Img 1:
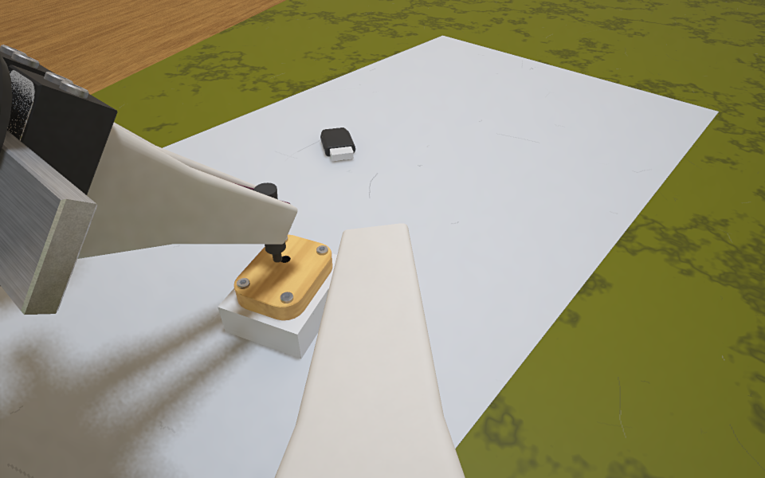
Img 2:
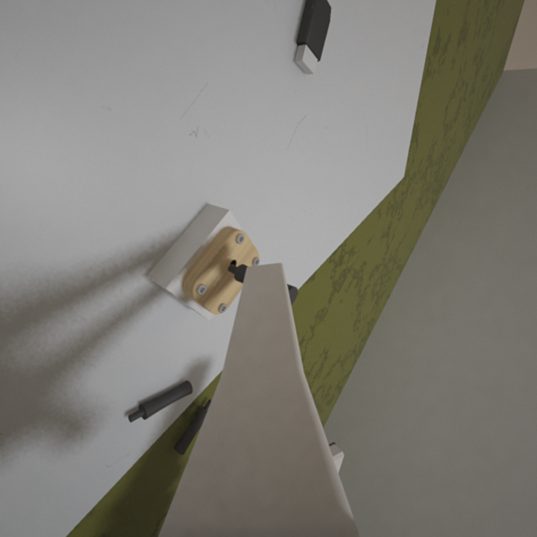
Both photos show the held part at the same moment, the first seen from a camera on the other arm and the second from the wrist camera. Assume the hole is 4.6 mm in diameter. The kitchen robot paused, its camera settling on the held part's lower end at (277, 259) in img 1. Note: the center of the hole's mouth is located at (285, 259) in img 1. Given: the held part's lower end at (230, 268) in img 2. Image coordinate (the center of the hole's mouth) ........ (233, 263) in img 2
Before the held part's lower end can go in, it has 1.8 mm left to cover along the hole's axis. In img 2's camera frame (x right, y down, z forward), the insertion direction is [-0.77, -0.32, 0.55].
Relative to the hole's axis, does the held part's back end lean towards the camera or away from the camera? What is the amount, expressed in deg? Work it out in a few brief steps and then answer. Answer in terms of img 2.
Tip at (230, 268)
30 mm back along its center line: (276, 289)
If it were straight, that would be at (276, 289)
The difference has a component of 0.0 px away from the camera
At about 1.11 px/mm, that's 0.0 / 1.11 = 0.0 mm
Its back end leans asin(0.0 / 30) = 0° that way
Answer: 0°

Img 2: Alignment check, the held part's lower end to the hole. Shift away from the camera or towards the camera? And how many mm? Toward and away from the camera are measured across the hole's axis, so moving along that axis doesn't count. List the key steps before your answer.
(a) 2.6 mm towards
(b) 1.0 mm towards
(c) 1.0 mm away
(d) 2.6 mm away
Img 2: tip at (230, 268), hole at (233, 263)
Img 1: tip at (277, 259), hole at (285, 259)
Let g be the gap along the axis, d the offset away from img 2's camera, and s the offset downward in img 2
s ≈ 2.5 mm
In img 2 it looks -0.4 mm out along the axis: 0.76 g + 0.65 d - 0.01 s = -0.4
In img 1 it looks -3.3 mm across the axis (right is positive): 0.95 d - 0.33 s = -3.3
Solving: g = 1.7 mm, d = -2.6 mm
Answer: d

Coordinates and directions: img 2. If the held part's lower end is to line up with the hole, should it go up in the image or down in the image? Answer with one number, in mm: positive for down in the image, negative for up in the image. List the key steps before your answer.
Tip at (230, 268), hole at (233, 263)
Gap along the axis ≈ 1.8 mm
Pushed straight in, it lands at (228, 266)
Its miss has a component of 4.8 px down in the image
Scale that way ≈ 1.91 px/mm
Offset = 4.8 / 1.91 = 2.5 mm
Answer: -2.5
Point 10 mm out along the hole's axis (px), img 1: (282, 242)
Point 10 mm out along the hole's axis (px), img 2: (247, 270)
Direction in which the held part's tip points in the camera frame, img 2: [-0.77, -0.32, 0.55]
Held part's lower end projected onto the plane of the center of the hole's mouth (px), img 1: (278, 262)

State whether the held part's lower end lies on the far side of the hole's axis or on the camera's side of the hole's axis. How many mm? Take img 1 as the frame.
Camera's side, 1.5 mm

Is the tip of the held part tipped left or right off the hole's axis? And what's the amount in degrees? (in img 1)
0°
